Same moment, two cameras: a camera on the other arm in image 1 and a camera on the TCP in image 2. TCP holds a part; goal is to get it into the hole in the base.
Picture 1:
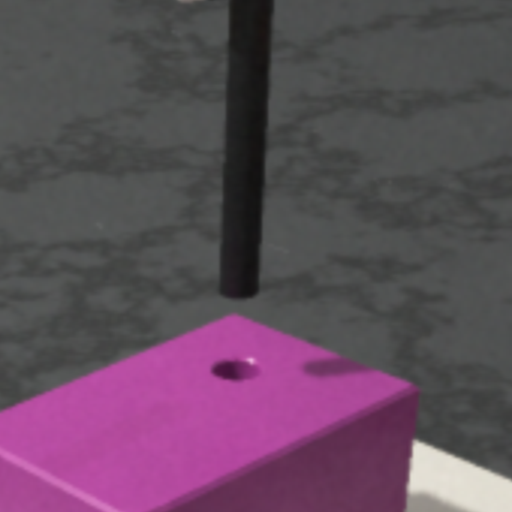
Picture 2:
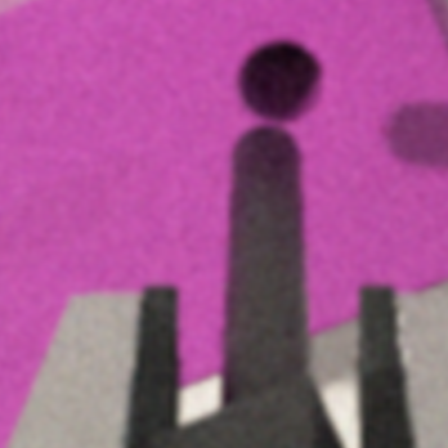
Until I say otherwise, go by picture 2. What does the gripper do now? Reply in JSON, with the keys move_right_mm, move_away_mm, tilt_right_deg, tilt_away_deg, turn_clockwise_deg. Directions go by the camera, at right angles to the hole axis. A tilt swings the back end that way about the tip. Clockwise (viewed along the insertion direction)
{"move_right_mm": 1.1, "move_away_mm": -2.0, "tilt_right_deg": 0, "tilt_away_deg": 0, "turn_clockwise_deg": 0}
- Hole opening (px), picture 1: [236, 368]
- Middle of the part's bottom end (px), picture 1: [238, 291]
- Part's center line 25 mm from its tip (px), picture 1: [249, 54]
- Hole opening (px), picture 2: [282, 83]
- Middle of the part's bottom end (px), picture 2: [266, 158]
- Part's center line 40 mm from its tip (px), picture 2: [265, 411]
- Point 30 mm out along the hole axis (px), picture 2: [285, 229]
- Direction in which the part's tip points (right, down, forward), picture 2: [0.00, -0.32, 0.95]
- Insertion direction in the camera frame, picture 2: [0.00, -0.32, 0.95]
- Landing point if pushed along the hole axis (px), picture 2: [266, 112]
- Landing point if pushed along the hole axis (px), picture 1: [234, 377]

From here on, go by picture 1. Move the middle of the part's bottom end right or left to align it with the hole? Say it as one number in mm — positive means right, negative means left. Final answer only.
0.2

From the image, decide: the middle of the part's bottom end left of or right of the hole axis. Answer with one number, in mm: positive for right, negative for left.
-0.2
